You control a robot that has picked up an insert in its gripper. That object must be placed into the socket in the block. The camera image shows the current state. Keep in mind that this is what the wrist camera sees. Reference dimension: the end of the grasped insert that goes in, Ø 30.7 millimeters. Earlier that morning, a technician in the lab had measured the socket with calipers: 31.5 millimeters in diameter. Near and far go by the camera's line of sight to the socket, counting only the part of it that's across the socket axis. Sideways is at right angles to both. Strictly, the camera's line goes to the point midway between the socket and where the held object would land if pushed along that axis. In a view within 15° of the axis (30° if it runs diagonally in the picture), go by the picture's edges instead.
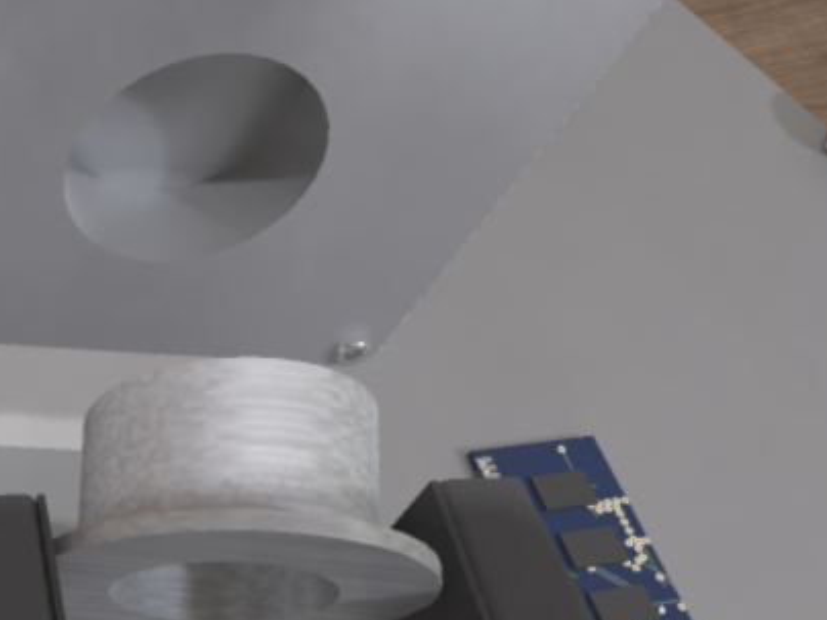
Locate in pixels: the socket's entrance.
(192, 169)

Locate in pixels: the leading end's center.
(224, 425)

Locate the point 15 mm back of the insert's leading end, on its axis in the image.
(221, 554)

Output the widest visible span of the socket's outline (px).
276 px

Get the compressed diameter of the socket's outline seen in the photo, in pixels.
192 px

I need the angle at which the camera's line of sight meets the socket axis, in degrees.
44°

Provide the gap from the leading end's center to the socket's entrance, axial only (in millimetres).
36.9 mm

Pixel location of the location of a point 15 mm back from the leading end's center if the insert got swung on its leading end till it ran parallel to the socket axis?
(241, 544)

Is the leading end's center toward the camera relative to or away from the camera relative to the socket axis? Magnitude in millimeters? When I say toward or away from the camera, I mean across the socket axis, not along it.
away, 1.5 mm

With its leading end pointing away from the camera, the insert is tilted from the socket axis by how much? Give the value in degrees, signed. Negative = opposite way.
-8

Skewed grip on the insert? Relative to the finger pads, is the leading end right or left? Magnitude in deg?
right, 9°
